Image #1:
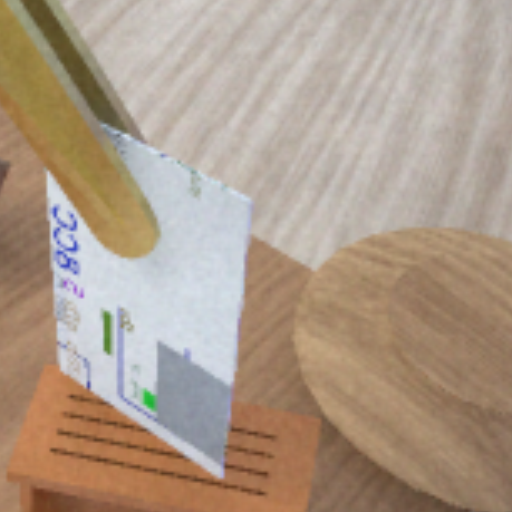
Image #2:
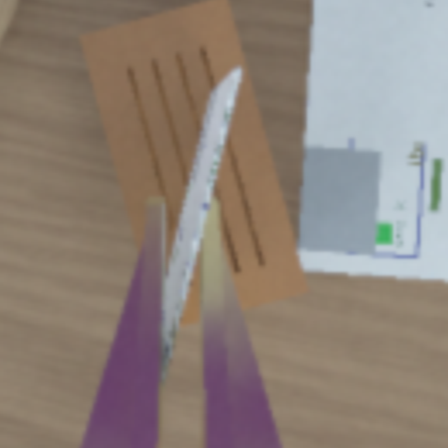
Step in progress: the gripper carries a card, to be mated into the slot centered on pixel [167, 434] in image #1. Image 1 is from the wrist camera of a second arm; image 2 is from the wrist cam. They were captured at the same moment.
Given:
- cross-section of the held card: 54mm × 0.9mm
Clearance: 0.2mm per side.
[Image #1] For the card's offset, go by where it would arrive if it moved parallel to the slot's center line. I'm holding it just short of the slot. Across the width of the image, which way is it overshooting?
To the left.
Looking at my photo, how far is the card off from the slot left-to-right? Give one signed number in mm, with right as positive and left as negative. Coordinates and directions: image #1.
-7.5 mm
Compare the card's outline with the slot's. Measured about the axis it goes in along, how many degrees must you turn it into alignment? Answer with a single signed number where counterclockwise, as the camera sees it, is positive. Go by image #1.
+29.1 degrees
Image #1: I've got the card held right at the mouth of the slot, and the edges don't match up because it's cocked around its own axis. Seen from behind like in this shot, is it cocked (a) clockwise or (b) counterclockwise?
a
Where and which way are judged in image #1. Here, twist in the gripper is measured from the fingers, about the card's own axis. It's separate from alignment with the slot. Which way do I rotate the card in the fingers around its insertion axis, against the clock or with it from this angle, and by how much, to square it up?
Against the clock, 13.5°
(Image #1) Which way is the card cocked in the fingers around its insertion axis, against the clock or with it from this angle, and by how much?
With the clock, 13.5°
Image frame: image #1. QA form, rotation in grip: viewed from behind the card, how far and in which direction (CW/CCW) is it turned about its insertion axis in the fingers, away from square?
13.5° CW
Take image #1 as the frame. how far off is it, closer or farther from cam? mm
farther, 2.4 mm
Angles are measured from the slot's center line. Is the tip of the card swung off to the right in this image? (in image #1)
Yes.
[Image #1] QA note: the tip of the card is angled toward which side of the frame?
Right
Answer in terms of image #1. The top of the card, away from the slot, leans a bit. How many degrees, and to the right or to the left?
2.3° to the left
